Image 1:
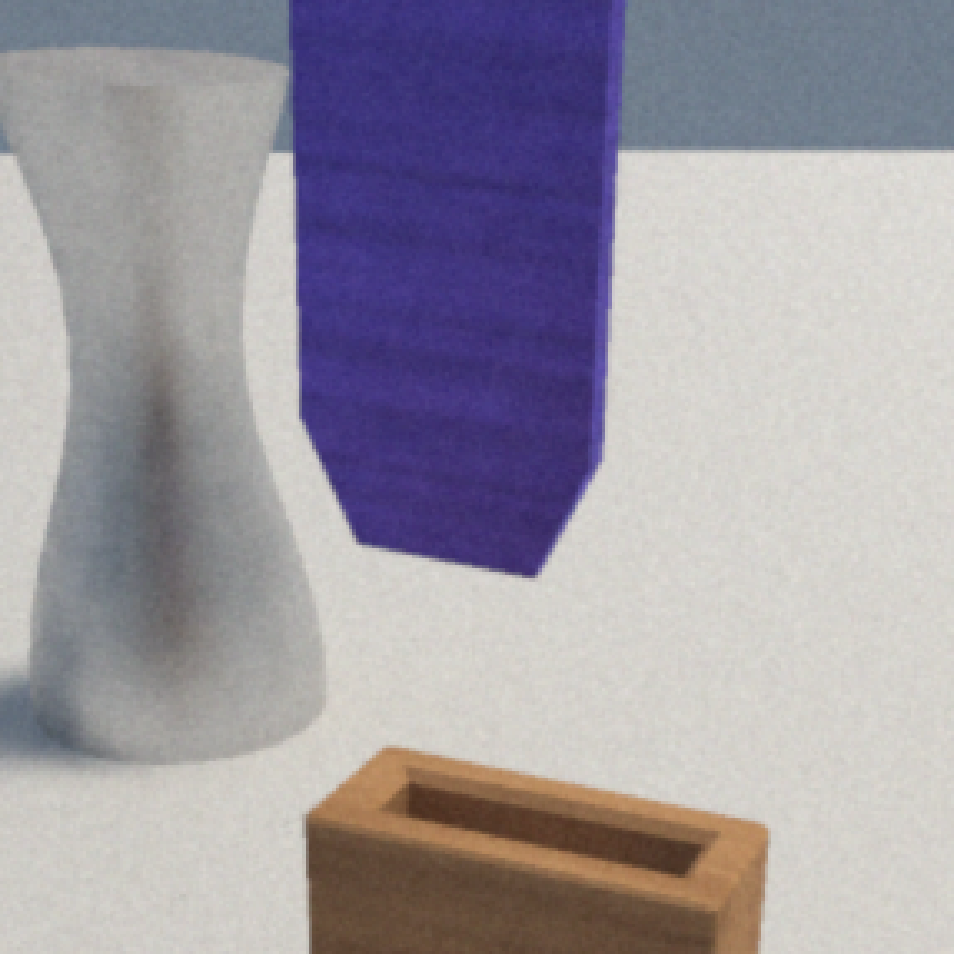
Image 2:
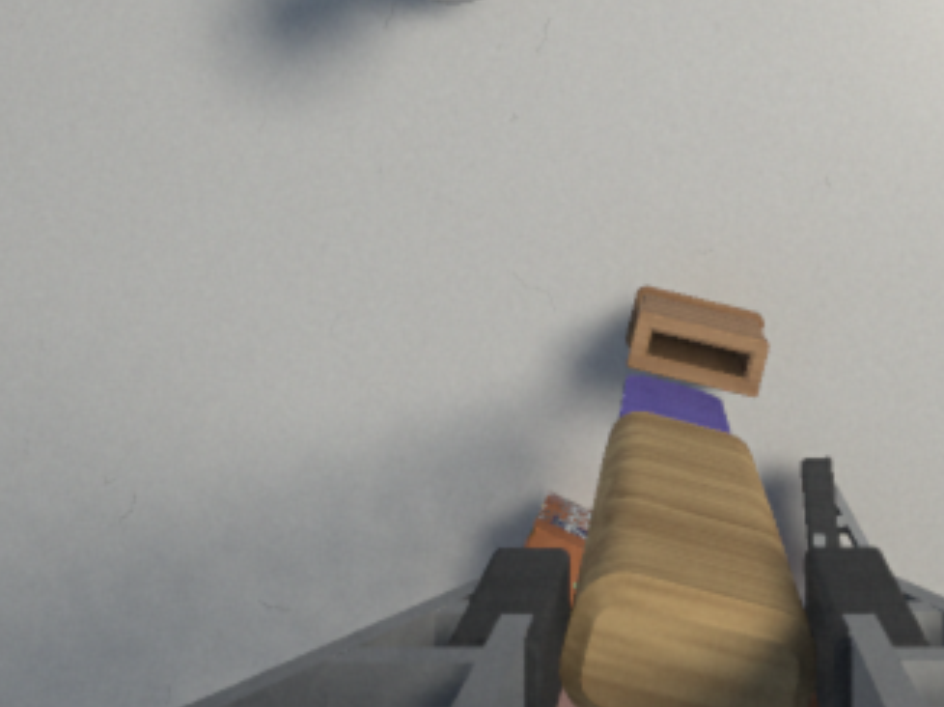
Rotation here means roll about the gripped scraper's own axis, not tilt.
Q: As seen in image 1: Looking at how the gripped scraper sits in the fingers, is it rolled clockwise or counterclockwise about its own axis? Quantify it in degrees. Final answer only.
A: Clockwise, 15°
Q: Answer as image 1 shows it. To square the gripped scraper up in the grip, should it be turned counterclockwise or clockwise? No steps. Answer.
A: Counterclockwise
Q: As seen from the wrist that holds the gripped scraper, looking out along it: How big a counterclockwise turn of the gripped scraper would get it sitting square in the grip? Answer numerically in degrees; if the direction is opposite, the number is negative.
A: +15
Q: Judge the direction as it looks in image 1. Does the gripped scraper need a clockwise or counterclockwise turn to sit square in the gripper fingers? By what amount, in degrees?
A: Counterclockwise, 15°
